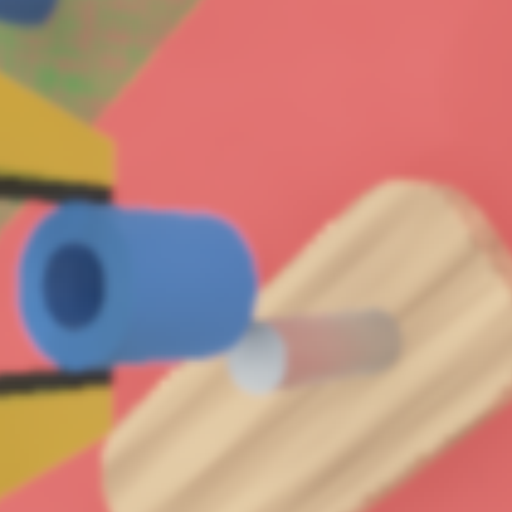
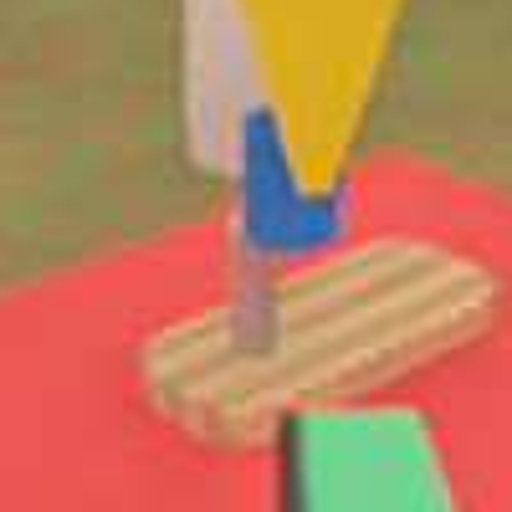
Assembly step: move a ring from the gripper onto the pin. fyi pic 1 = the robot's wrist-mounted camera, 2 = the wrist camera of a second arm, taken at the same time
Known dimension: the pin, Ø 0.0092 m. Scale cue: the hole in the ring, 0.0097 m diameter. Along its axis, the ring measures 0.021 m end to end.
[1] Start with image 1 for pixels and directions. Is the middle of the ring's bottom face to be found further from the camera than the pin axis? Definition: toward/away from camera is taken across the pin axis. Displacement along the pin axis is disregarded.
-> yes

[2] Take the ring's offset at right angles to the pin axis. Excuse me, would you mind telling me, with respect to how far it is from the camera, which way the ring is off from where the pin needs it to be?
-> Too far from the camera

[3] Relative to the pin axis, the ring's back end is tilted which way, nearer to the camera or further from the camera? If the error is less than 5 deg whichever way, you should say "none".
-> none

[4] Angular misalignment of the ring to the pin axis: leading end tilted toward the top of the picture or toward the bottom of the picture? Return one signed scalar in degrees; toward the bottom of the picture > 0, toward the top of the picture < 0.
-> 2.0

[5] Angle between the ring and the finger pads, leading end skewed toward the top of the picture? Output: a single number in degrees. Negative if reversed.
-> 0.1

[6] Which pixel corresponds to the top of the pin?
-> (255, 357)

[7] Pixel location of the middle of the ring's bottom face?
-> (201, 286)

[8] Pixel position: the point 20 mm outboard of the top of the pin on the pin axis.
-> (144, 372)

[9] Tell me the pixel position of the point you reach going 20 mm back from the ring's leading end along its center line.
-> (82, 286)

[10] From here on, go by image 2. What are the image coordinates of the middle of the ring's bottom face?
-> (290, 229)

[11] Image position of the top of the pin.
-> (254, 223)

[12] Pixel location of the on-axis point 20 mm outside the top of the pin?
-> (254, 126)

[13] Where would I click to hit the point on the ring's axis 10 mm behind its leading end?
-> (291, 181)

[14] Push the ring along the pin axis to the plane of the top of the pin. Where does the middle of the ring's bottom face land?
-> (290, 243)

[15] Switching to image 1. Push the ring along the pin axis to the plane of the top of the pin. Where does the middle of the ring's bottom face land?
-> (215, 285)

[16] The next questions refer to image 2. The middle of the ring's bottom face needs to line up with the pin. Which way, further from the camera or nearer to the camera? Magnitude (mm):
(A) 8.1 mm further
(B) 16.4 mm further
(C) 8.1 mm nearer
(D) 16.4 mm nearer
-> A

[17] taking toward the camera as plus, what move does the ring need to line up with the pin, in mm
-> -8.1 mm
